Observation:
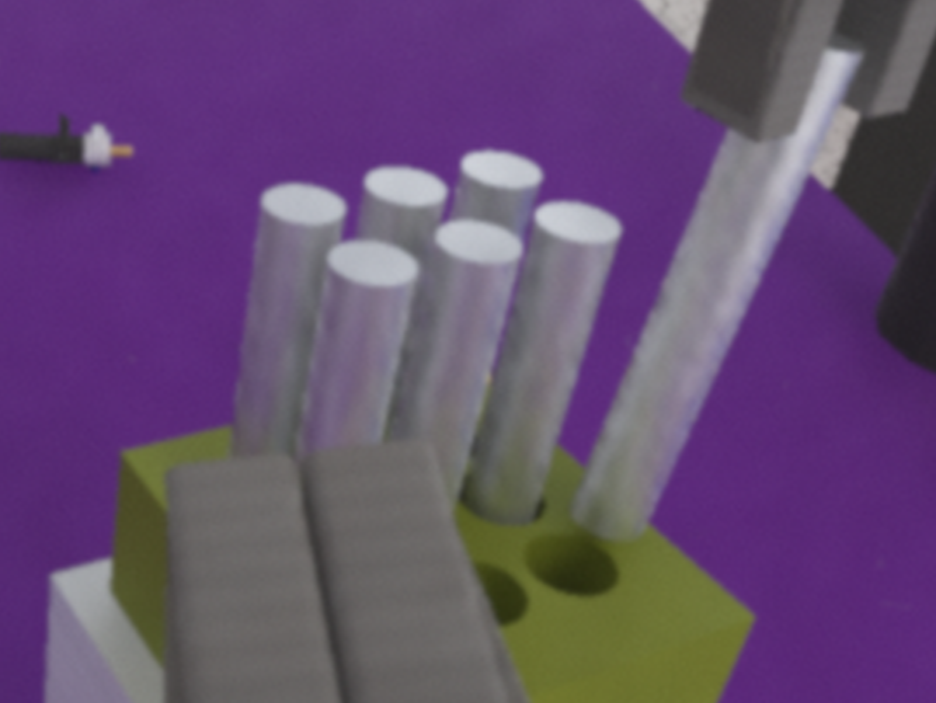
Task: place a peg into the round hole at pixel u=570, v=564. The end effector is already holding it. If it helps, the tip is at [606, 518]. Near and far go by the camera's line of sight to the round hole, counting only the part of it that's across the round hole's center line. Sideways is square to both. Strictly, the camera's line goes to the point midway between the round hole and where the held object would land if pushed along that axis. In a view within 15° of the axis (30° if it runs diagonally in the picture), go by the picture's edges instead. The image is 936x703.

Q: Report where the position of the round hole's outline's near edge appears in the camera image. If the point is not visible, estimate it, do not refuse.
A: [560, 592]

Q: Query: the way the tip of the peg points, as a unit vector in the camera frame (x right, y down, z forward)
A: [-0.17, 0.83, 0.54]

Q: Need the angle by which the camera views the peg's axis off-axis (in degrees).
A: 60°

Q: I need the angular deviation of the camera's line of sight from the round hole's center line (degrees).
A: 52°

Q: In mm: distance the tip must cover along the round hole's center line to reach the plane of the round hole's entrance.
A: 0.9 mm

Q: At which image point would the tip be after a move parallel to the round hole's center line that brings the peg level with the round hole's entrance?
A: [604, 522]

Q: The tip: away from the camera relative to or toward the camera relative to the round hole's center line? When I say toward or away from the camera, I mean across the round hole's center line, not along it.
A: away

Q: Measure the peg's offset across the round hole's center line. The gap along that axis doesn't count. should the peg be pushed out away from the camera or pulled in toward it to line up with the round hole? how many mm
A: pulled in toward the camera, 14.6 mm

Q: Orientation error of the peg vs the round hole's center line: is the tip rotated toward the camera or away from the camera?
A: toward

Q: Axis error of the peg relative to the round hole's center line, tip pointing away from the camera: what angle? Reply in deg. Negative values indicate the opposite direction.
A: -5

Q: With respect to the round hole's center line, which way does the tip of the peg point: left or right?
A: left

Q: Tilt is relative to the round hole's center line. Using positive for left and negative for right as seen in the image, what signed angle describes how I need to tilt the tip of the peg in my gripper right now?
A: -4°
